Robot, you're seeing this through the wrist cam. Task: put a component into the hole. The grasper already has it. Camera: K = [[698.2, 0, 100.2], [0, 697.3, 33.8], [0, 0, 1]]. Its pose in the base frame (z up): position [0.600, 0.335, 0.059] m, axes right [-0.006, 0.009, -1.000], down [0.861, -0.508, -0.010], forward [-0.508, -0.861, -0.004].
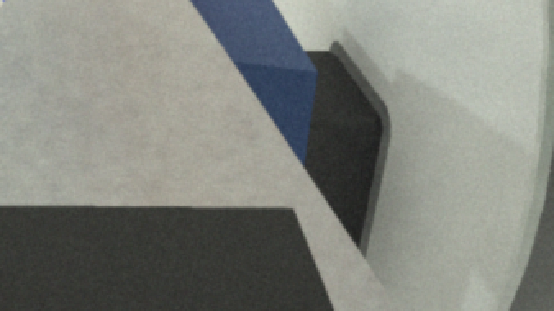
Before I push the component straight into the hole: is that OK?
Yes. It's lined up and straight, so slide it straight in.

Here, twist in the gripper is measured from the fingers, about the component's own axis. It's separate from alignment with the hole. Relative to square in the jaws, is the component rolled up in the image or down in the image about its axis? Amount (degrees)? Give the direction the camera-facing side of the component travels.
0 degrees

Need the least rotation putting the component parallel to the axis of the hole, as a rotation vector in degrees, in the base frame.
[0, 0, 0]

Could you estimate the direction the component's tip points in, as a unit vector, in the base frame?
[0.00, 0.00, -1.00]
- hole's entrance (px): [345, 147]
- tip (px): [344, 147]
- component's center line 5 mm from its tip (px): [317, 147]
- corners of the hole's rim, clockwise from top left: [331, 32], [395, 116], [361, 277], [310, 169]
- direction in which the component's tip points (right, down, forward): [1.00, 0.01, 0.00]
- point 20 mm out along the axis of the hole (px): [236, 146]

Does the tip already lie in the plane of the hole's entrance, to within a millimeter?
yes
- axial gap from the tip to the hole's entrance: 0.1 mm
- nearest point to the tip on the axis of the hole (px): [344, 147]
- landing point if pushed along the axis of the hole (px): [345, 147]
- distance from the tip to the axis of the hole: 0.0 mm
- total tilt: 0 degrees
